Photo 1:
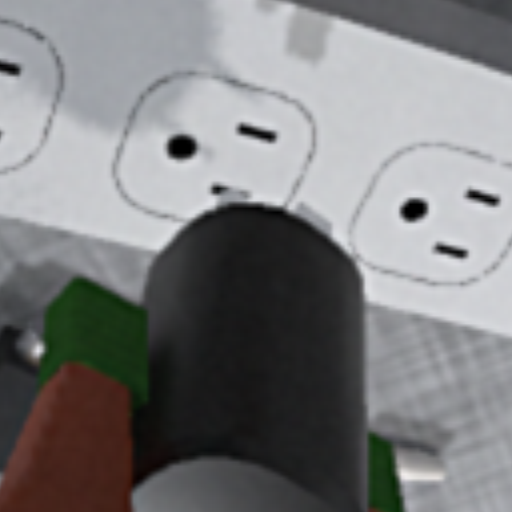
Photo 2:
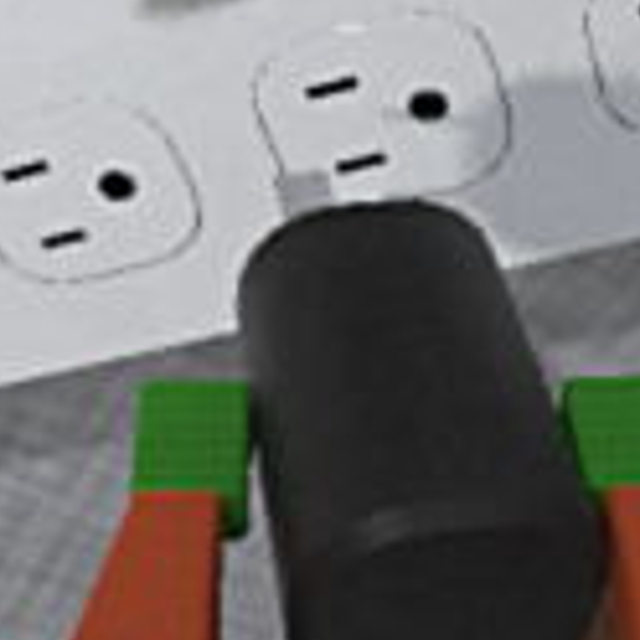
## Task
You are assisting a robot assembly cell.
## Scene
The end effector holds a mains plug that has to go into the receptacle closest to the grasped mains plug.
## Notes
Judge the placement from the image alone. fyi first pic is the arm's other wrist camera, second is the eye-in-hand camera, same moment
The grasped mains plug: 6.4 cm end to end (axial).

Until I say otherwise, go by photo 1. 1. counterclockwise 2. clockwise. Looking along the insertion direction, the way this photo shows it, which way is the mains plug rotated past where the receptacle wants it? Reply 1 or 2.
2

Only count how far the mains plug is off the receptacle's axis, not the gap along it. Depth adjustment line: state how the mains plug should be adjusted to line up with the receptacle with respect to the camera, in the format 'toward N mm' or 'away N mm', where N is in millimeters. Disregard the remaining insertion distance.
toward 2.2 mm

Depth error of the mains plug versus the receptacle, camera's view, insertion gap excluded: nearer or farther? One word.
farther

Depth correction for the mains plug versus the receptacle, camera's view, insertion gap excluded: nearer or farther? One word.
nearer

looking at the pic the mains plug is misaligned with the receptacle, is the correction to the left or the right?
to the left

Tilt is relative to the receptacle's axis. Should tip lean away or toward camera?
toward

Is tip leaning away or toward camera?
away

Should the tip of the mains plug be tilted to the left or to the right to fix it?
The tip should be tilted to the left.
